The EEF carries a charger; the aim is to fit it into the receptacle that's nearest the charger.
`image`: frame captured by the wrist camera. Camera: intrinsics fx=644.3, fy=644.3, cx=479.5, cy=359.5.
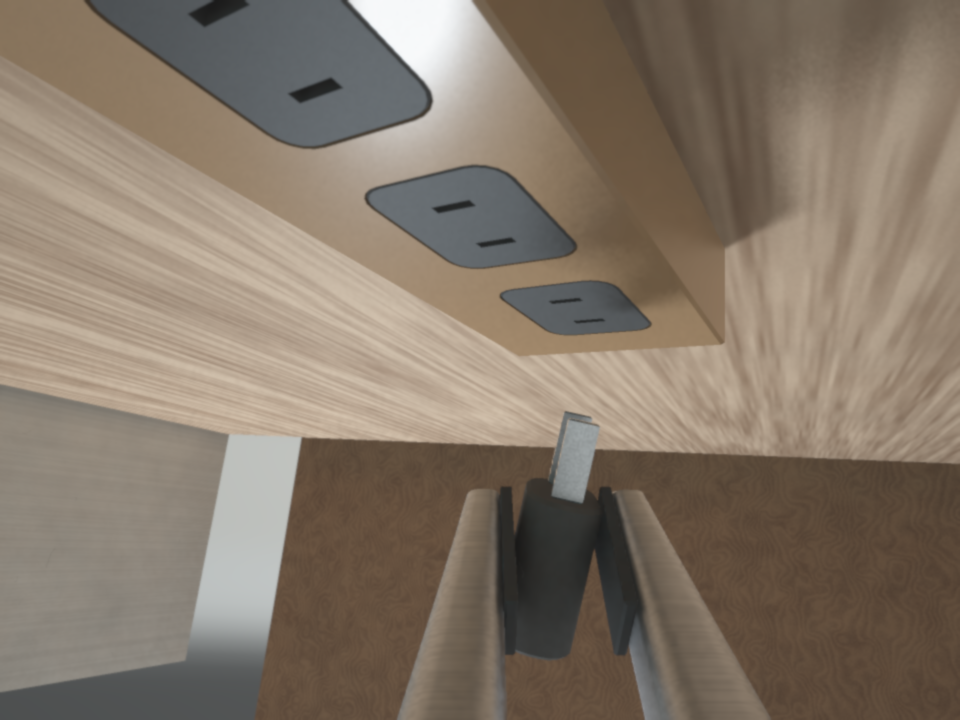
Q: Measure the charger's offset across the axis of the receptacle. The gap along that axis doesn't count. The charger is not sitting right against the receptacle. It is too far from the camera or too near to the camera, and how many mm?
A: Too far from the camera, by 7 mm.
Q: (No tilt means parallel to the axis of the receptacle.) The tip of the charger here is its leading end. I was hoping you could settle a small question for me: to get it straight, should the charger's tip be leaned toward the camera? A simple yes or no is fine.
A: No
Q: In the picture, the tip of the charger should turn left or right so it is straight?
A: left
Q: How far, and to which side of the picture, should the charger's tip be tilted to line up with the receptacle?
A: 9° to the left
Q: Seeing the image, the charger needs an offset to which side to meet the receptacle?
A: The left
